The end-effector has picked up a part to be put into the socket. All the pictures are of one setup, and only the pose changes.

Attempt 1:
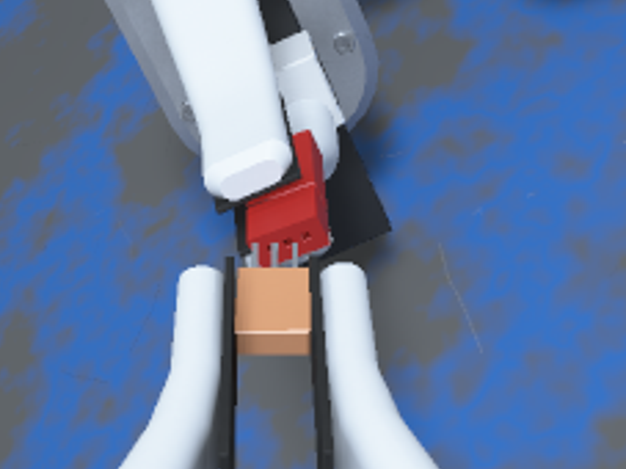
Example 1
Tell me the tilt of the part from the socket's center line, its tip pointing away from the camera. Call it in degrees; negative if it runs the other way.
0.2

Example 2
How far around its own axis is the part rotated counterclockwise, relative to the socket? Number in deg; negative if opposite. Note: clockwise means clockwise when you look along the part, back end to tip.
-22.4

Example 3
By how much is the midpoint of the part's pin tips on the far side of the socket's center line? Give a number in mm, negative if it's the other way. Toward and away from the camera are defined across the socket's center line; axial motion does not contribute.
-4.7
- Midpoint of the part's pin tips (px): (275, 245)
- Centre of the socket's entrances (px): (288, 242)

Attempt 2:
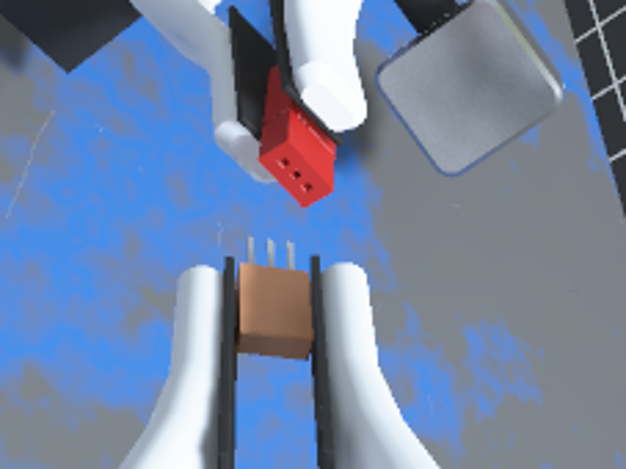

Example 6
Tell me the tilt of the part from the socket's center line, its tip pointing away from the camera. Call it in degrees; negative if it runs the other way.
1.2

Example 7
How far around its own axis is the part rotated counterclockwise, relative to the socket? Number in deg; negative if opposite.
40.5

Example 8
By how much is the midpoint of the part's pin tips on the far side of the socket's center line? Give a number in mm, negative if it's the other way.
2.4
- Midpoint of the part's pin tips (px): (270, 241)
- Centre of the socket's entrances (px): (295, 175)
